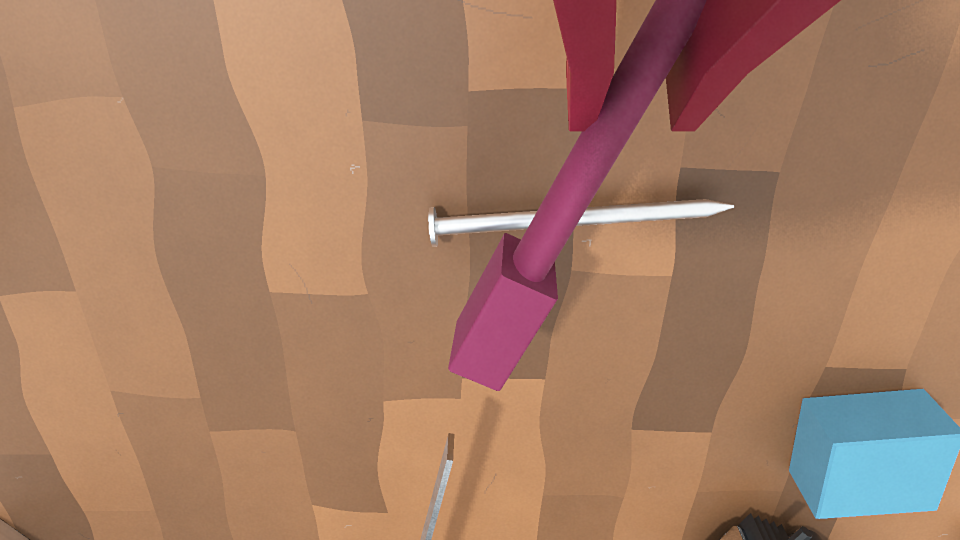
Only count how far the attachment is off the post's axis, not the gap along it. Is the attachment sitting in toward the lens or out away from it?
in
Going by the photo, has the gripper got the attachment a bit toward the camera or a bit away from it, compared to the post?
A bit toward the camera, 1 mm.
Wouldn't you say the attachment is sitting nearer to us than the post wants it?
Yes
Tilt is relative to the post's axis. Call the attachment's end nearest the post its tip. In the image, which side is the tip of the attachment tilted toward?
Left
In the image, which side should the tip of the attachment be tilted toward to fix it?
Right
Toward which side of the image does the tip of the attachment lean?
Left
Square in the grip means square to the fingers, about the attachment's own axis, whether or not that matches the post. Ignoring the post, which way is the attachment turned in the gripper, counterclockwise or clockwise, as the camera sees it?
It's turned clockwise in the gripper.
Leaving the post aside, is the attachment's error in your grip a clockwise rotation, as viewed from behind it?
Yes
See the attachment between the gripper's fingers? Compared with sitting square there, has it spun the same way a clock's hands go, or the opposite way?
It has spun the same way as a clock's hands, by 4.3°.
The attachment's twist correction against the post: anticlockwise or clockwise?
The twist correction is anticlockwise.
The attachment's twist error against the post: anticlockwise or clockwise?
The twist error is clockwise.
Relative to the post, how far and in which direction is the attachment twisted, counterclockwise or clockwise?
It's twisted 4.2° clockwise.
